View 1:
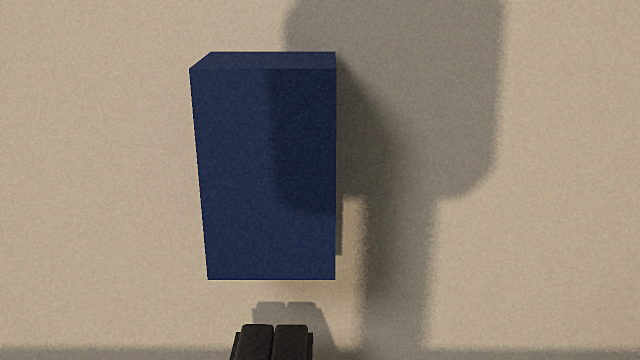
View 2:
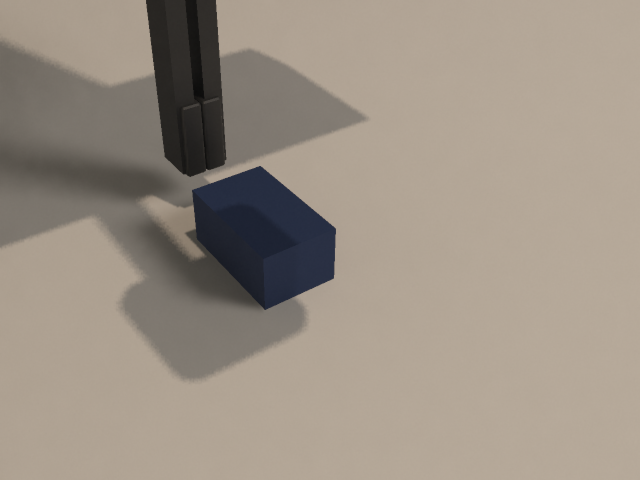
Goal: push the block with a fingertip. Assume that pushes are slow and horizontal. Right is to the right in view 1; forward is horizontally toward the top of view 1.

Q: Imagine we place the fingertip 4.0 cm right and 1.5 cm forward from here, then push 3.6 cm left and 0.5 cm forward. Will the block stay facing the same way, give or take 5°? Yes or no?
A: No
